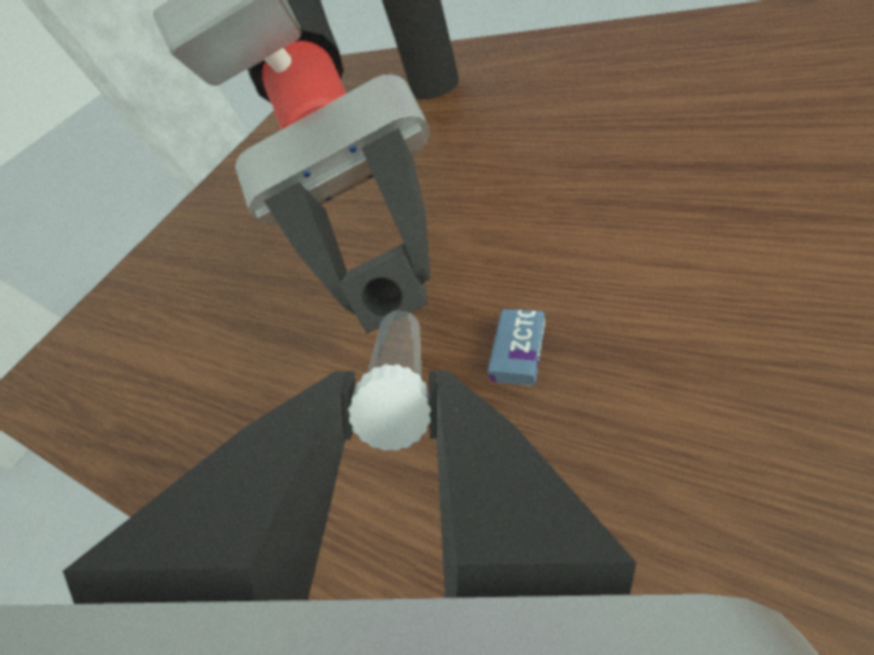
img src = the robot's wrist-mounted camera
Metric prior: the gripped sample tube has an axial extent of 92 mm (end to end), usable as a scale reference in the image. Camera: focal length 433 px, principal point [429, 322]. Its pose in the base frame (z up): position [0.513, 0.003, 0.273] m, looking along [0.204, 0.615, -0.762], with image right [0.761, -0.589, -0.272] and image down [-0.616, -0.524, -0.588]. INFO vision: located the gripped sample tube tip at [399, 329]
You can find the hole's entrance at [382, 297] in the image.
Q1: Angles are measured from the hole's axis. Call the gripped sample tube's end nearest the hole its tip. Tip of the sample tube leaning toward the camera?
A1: No
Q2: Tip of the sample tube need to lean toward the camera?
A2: Yes
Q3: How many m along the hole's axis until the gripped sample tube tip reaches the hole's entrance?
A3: Hard to tell at this size: probably 0.0040 to 0.0300 m. A closer look would help.
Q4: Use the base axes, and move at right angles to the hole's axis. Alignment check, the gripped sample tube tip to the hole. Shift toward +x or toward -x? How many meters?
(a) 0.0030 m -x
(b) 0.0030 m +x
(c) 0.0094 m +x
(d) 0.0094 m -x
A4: a
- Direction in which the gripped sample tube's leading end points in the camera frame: [-0.03, -0.28, 0.96]
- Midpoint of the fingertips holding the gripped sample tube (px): [392, 392]
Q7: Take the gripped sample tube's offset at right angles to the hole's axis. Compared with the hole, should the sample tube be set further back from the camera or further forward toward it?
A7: Further forward
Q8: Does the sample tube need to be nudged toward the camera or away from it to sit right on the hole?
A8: Toward it
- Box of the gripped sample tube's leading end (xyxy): [381, 312, 417, 346]
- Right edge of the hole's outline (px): [401, 301]
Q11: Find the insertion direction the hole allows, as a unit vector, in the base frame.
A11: [0.37, 0.76, -0.54]
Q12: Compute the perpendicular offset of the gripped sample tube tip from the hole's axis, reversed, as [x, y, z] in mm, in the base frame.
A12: [-3.0, 9.6, 11.5]
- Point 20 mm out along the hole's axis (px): [378, 307]
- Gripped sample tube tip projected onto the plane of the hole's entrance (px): [401, 314]
